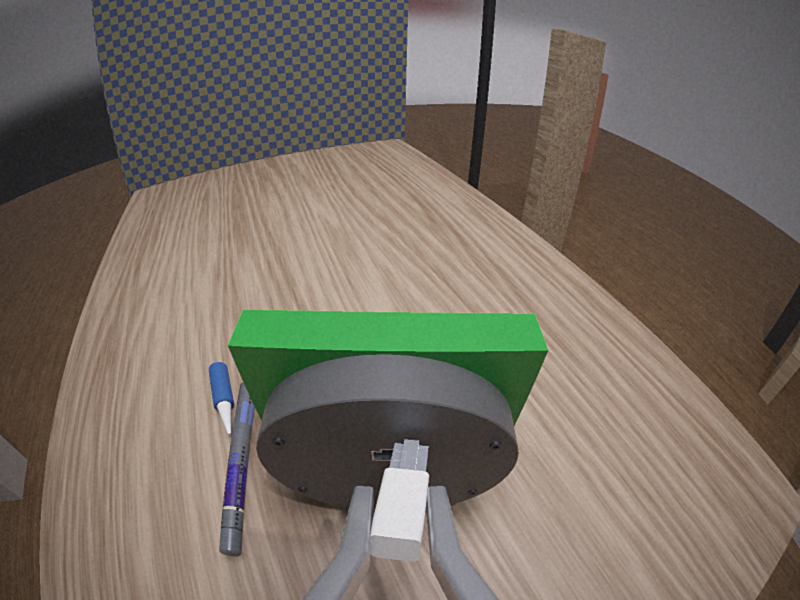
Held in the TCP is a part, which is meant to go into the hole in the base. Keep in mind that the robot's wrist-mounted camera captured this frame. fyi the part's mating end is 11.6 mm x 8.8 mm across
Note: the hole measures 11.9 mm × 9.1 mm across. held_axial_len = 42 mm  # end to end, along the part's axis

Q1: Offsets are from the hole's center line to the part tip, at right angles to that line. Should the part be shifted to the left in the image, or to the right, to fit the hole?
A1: It should be shifted to the left.

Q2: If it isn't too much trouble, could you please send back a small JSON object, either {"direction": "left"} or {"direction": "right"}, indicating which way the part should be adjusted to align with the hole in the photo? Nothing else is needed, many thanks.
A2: {"direction": "left"}

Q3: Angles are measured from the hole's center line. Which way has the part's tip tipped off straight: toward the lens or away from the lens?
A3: Away from the lens, by 20°.

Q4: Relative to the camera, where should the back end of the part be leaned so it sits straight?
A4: Away from the camera

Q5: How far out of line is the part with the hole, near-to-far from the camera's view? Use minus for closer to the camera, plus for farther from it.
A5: -13 mm

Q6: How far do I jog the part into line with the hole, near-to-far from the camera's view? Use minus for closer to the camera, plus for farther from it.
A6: +13 mm

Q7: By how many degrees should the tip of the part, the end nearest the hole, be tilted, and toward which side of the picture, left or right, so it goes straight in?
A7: 7° to the left

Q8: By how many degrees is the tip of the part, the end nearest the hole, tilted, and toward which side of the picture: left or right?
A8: 7° to the right

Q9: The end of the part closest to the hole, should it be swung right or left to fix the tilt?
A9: It should be swung left.
